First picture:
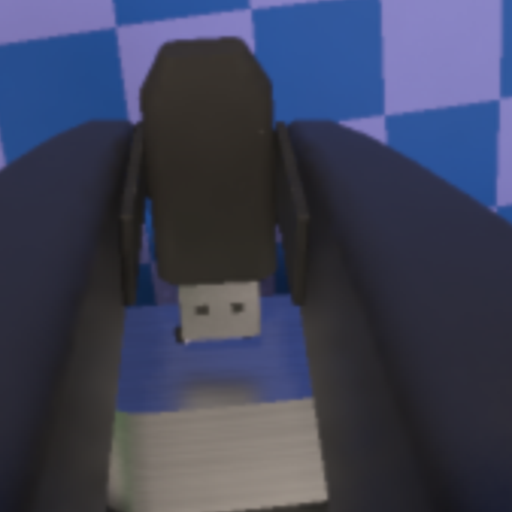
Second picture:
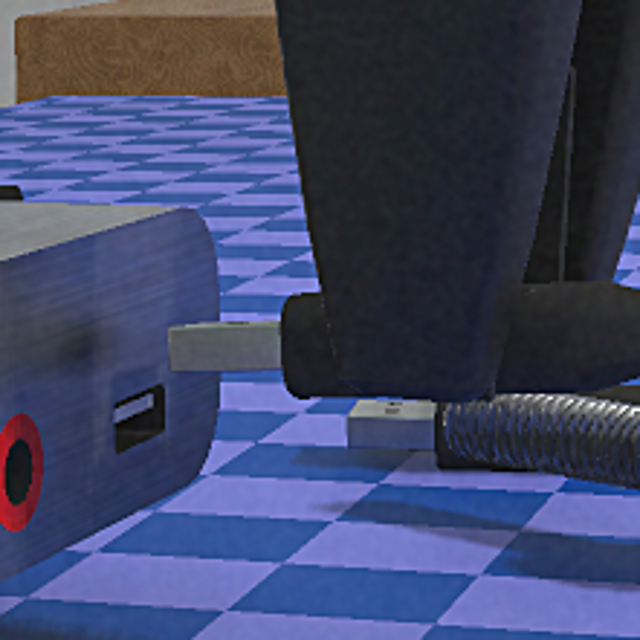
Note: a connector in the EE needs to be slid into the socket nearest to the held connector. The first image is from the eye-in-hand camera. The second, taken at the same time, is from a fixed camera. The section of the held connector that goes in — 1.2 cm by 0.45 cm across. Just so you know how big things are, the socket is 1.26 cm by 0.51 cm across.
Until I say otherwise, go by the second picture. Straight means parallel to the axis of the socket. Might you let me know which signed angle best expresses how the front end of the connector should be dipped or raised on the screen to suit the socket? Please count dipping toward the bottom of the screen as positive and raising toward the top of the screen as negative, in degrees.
-4.3°

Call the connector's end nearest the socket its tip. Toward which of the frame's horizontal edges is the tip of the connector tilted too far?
Toward the bottom edge

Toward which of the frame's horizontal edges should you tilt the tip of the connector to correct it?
Toward the top edge

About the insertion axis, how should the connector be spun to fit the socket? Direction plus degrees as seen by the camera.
CCW 6.4°

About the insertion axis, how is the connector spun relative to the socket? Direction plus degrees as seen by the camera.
CW 6.4°

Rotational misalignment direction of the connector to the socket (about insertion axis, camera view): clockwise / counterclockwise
clockwise

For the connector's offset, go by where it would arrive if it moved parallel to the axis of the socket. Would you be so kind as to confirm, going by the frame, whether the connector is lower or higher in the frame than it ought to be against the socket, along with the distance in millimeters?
Higher, 7 mm

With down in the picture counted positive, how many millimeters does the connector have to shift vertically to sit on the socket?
7 mm

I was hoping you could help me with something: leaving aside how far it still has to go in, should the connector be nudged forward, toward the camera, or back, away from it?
back

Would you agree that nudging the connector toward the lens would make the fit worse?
Yes

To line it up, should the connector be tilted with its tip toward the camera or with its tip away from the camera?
Tilt it 2.1° with its tip away from the camera.

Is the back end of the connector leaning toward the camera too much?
No

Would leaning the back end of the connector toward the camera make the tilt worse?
No
